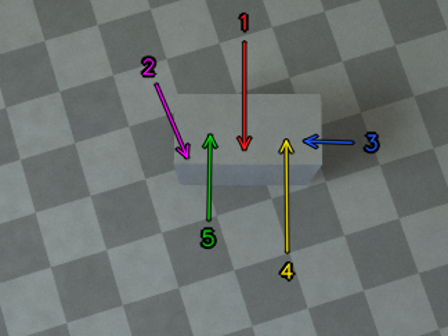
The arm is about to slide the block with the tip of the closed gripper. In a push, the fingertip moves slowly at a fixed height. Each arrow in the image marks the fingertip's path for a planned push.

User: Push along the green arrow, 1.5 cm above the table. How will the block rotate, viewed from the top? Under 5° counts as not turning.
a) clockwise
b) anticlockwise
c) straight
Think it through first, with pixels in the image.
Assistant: The push goes from (208, 219) to (210, 135).
In the image, it goes mostly up.
The center of mass is at (245, 142). Projected to the push's height, it's at (244, 146).
The push's line passes left of the center of mass.
Pushing up, left of the center of mass, turns it clockwise.
Answer: a
